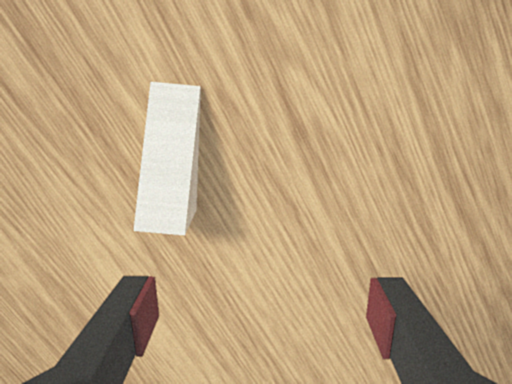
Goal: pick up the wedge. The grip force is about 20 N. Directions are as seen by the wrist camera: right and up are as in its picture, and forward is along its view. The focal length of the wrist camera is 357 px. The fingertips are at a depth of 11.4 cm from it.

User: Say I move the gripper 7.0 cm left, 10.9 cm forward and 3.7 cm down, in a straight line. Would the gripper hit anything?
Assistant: No.
